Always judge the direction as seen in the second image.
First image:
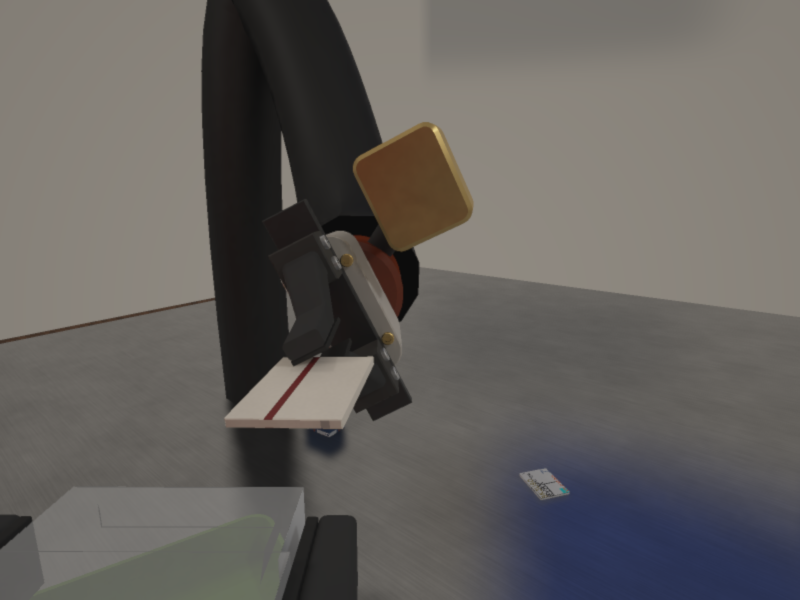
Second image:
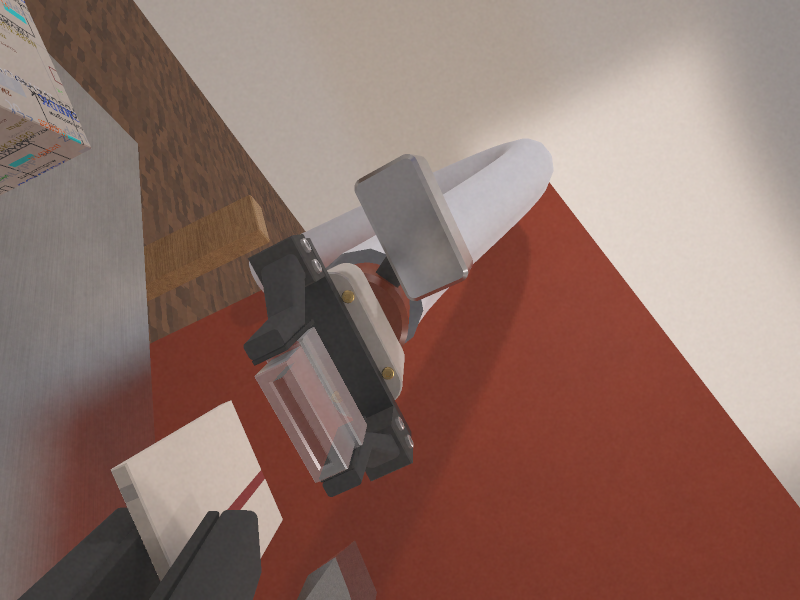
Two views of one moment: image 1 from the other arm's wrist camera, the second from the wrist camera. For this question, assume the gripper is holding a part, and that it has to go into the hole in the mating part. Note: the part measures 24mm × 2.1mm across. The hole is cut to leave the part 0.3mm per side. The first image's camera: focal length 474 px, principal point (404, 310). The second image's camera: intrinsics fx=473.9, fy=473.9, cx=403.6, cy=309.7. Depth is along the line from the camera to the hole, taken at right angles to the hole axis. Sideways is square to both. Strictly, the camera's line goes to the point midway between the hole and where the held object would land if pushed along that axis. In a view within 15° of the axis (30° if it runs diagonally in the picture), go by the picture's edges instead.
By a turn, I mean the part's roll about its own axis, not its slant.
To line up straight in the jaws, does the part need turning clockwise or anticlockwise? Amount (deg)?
clockwise, 23 degrees
